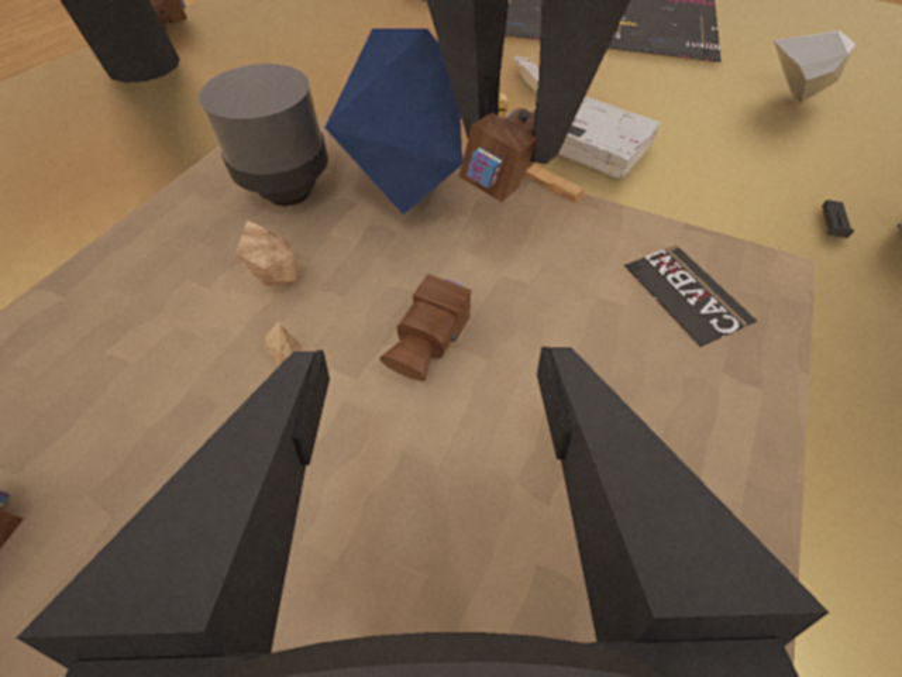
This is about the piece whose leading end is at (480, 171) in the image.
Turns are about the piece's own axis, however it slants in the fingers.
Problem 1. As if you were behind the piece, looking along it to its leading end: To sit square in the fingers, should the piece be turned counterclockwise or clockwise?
clockwise
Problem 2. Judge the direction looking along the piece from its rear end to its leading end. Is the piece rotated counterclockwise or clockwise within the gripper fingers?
counterclockwise
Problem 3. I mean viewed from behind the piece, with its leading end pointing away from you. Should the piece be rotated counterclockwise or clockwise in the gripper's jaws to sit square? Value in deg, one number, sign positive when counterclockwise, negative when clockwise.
-15.9
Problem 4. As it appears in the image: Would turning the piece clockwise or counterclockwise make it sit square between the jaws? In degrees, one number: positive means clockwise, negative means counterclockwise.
-15.9
